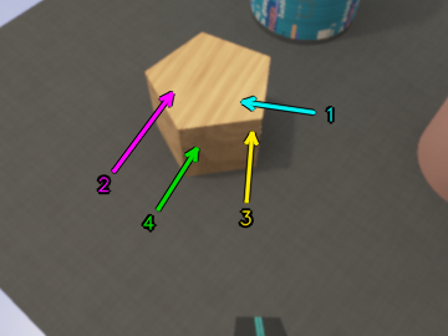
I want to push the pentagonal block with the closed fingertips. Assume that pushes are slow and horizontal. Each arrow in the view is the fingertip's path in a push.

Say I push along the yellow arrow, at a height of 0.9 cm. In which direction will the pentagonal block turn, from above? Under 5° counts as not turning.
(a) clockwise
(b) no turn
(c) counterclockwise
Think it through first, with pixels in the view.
The push goes from (246, 201) to (252, 133).
In the view, it goes mostly up.
The center of mass is at (212, 108). Projected to the push's height, it's at (213, 123).
The push's line passes right of the center of mass.
Pushing up, right of the center of mass, turns it counterclockwise.
Answer: c
